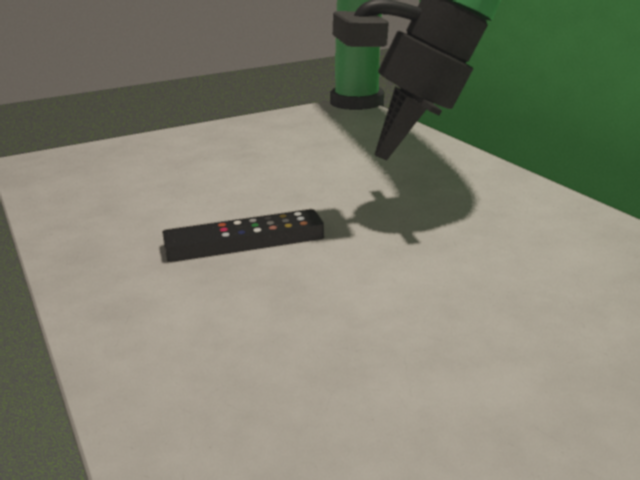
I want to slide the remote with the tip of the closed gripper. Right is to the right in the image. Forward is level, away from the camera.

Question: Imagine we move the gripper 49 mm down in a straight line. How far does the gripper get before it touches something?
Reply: All the way
